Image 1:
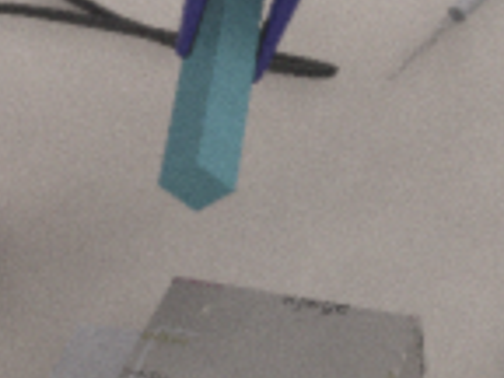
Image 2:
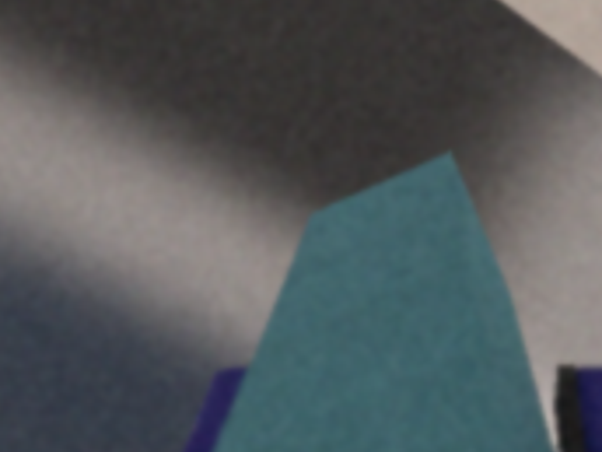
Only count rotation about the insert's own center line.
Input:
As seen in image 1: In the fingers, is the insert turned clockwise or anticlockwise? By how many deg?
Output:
24 degrees clockwise
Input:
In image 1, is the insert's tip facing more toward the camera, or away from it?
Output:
Toward
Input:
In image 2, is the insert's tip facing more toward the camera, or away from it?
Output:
Away
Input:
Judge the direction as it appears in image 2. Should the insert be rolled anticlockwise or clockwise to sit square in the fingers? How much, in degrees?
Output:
24 degrees clockwise
